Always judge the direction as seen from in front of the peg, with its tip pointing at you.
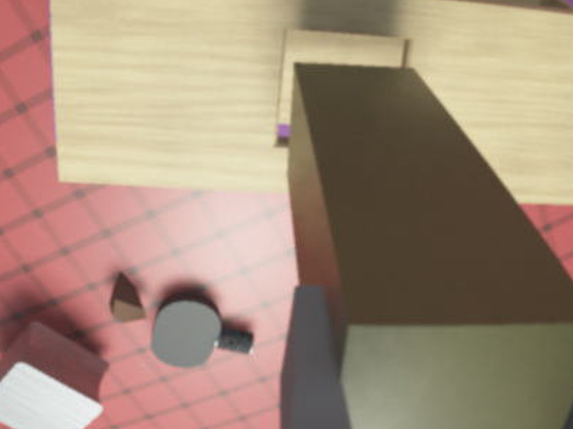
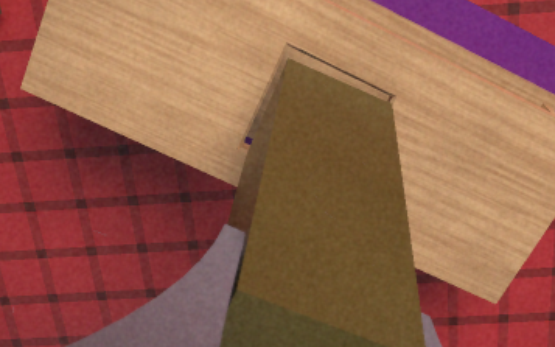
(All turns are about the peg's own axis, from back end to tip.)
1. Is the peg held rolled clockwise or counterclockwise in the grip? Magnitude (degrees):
Clockwise, 2 deg
